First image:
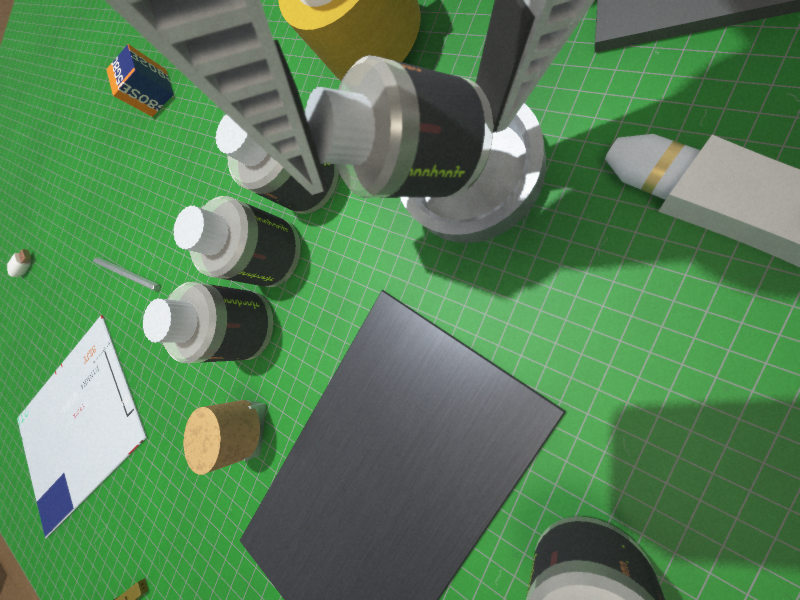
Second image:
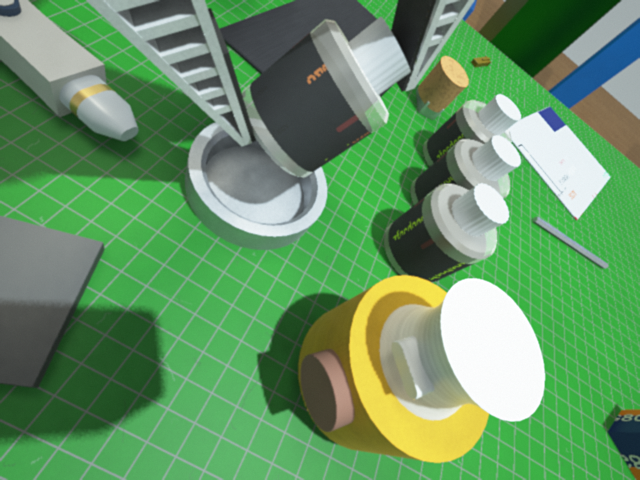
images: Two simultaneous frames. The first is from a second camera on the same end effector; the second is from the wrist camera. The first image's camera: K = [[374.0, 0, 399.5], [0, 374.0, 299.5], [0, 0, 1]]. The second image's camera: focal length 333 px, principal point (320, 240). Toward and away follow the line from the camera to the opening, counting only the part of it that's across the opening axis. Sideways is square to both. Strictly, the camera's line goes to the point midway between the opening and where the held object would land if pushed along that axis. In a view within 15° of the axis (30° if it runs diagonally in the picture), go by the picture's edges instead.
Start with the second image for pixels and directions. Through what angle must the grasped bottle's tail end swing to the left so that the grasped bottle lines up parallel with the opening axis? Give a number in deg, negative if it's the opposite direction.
25
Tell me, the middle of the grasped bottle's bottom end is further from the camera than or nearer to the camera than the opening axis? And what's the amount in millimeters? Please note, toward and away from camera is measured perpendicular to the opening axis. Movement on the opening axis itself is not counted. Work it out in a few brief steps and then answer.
The second image: lower end at (274, 136), opening at (263, 172)
The first image: lower end at (454, 141), opening at (464, 161)
Let g be the gap along the axis, d the offset away from the second image's camera, and s the offset to the right in the second image
s ≈ -2.3 mm
In the second image it looks 13.6 mm out along the axis: 0.65 g + 0.76 d + 0.01 s = 13.6
In the first image it looks 7.4 mm out along the axis: 0.5 g - 0.65 d + 0.58 s = 7.4
Solving: g = 19.3 mm, d = 1.4 mm
=> 1.4 mm further
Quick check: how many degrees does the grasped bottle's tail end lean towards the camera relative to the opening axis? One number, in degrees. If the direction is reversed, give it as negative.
-23
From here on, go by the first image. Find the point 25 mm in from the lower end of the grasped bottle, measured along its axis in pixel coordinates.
(395, 134)
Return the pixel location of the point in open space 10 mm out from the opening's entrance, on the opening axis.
(456, 149)
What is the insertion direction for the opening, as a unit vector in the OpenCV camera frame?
[0.42, 0.10, 0.90]
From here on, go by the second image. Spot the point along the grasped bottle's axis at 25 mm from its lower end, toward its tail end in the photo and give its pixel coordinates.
(330, 94)
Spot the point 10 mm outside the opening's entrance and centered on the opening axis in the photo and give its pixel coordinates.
(271, 157)
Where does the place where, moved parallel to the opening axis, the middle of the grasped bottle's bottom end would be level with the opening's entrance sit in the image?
(259, 167)
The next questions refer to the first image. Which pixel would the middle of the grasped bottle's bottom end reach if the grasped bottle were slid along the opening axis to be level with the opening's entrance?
(468, 165)
